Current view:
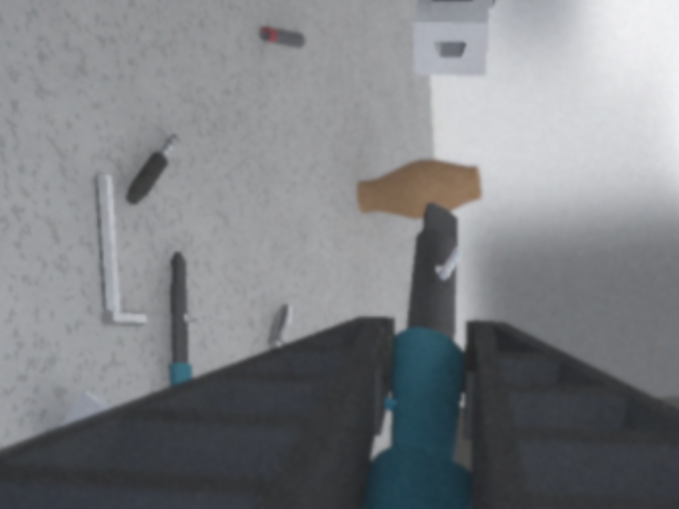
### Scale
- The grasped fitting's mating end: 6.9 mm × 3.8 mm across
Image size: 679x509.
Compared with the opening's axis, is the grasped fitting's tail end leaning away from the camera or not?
No
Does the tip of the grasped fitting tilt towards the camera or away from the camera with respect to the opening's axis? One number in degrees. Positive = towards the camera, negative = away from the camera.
-18.6
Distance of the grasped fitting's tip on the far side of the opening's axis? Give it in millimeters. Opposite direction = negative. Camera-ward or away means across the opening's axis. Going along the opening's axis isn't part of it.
-1
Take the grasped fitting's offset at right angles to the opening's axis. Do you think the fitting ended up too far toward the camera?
Yes
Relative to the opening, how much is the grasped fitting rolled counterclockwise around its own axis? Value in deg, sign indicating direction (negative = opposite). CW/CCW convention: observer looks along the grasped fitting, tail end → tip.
-27.9
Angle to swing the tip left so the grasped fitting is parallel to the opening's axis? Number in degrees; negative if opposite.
-1.3
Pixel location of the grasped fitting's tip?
(439, 209)
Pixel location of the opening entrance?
(450, 49)
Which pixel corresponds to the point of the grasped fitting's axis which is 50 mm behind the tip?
(427, 376)
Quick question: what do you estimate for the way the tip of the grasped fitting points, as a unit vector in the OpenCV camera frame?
[0.09, -0.62, 0.78]
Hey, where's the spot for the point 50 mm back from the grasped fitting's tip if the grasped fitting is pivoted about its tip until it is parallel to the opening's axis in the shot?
(410, 440)
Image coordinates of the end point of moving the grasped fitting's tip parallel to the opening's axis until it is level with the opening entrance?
(458, 46)
